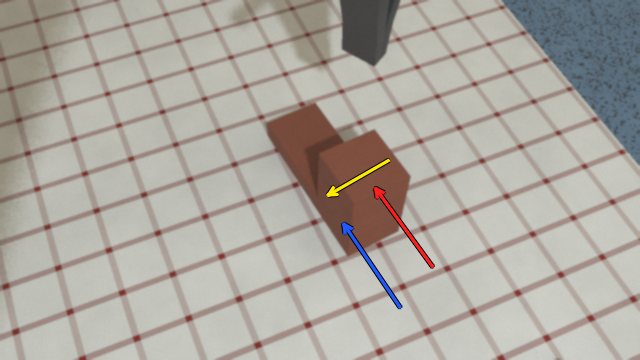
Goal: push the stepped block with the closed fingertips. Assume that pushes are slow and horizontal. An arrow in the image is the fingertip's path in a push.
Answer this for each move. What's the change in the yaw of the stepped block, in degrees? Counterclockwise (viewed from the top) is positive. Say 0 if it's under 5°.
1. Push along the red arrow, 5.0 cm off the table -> 0
